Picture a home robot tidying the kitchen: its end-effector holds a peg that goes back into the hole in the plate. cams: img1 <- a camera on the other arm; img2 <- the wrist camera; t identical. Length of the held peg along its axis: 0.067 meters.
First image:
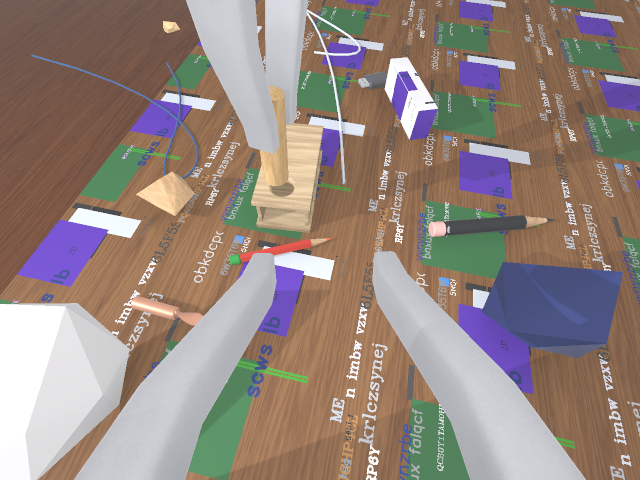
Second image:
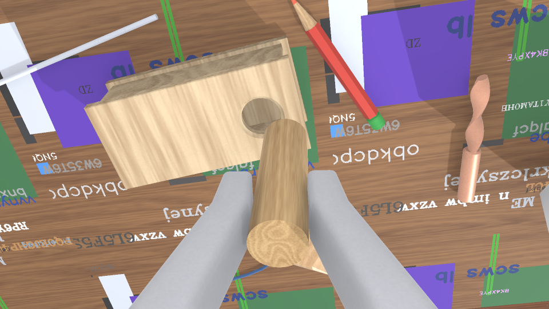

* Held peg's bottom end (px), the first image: (276, 177)
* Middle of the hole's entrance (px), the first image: (282, 186)
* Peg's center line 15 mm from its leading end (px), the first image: (274, 161)
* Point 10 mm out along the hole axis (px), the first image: (281, 178)
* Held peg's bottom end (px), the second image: (285, 138)
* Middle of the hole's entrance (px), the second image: (261, 117)
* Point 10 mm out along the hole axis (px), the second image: (260, 127)
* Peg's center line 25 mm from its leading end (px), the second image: (283, 169)
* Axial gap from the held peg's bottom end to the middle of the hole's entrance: 22.8 mm
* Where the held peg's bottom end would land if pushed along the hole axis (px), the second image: (284, 115)
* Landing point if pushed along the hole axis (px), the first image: (278, 196)
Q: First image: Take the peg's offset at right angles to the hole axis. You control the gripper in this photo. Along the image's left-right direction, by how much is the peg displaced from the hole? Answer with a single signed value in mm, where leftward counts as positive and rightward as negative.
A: +4.3 mm
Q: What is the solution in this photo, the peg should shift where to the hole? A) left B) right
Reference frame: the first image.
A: B
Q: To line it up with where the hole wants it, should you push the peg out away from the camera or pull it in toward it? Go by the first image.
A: Push out
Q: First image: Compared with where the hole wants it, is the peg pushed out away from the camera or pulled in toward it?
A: Pulled in
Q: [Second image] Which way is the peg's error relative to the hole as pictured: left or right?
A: Right
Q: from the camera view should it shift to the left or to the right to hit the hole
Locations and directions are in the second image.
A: to the left
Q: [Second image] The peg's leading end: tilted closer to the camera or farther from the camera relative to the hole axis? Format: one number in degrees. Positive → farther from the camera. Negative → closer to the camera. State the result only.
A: 0
